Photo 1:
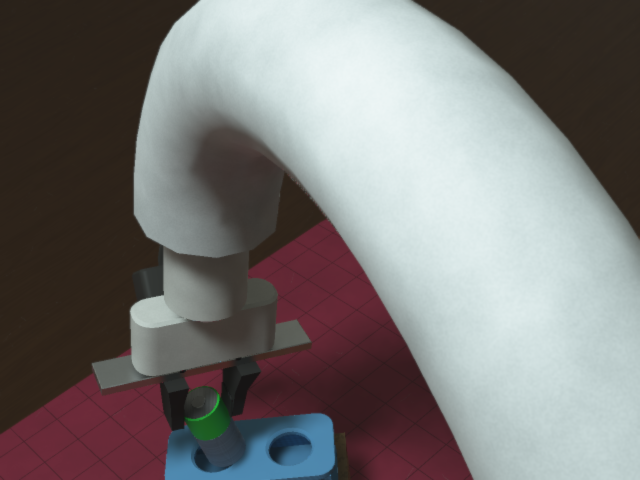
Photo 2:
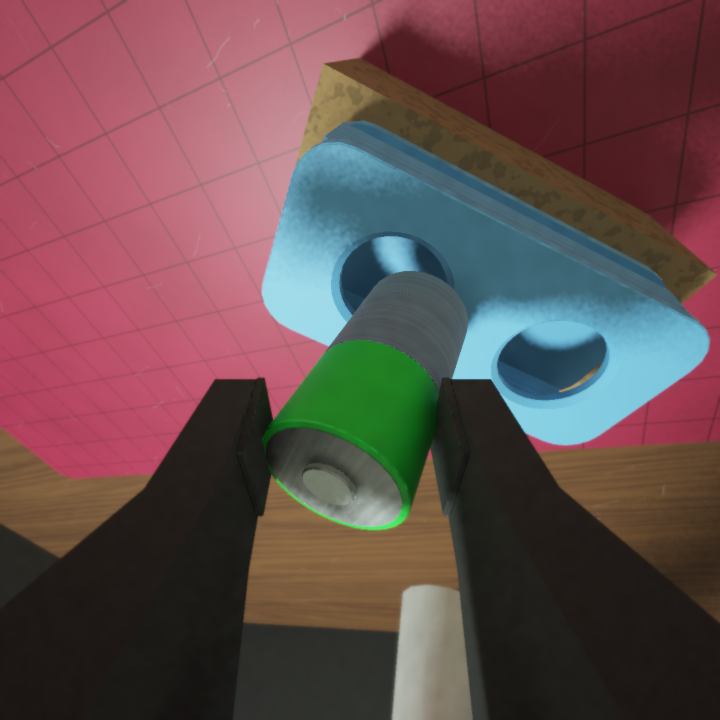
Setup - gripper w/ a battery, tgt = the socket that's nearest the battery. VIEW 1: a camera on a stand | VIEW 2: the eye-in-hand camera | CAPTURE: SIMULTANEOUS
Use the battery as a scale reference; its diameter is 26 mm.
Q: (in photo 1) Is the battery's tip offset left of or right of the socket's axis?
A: Right
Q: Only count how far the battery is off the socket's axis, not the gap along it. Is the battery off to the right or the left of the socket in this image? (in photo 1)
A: The right
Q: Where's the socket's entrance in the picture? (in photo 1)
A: (215, 453)
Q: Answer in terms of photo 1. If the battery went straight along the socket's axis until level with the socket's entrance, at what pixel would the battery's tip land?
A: (227, 454)
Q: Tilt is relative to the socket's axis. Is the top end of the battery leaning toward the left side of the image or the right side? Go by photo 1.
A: Left side
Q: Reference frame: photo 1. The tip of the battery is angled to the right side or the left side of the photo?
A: It is angled to the right side.
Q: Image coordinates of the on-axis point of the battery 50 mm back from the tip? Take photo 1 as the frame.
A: (199, 402)
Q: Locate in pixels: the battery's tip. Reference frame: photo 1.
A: (226, 449)
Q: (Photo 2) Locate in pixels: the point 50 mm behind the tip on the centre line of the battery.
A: (330, 481)
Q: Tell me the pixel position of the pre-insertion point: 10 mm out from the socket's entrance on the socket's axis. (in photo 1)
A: (212, 442)
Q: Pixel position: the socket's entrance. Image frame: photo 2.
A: (391, 292)
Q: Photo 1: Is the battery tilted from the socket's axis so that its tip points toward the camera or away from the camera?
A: Away
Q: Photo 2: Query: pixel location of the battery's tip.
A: (415, 318)
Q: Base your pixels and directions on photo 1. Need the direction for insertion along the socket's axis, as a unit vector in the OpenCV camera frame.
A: [0.11, 0.78, 0.62]
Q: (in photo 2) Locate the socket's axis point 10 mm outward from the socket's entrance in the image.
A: (386, 313)
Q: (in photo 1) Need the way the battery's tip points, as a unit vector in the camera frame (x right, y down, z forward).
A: [0.29, 0.70, 0.65]
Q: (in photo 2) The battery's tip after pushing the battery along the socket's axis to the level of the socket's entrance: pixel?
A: (416, 310)
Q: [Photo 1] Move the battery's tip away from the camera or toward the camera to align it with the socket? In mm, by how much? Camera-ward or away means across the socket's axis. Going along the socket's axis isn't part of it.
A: Away, 3 mm
